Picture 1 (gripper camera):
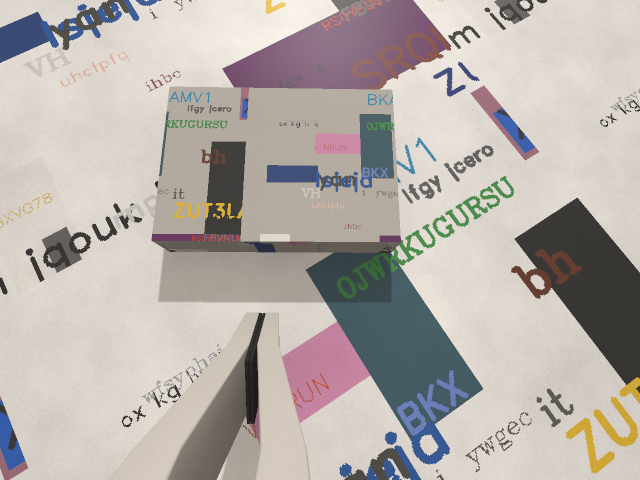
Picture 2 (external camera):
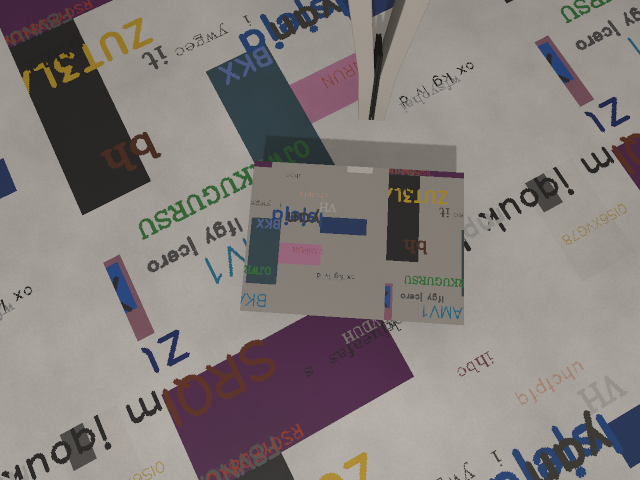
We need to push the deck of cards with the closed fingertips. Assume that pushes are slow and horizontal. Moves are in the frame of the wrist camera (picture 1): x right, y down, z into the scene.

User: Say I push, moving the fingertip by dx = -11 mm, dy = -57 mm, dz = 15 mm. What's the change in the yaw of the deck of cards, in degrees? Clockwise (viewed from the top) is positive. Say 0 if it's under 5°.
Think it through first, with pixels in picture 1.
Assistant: The push goes from (263, 339) to (242, 195).
In picture 1, it goes mostly up.
The center of mass is at (281, 170).
The push's line passes left of the center of mass.
Pushing up, left of the center of mass, turns it clockwise.
Answer: 19

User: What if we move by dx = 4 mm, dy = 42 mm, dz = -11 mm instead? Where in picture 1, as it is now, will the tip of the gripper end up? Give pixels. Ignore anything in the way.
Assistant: (270, 466)

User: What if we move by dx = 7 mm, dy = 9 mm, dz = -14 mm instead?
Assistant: (275, 376)

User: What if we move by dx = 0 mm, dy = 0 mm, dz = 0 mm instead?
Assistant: (263, 340)
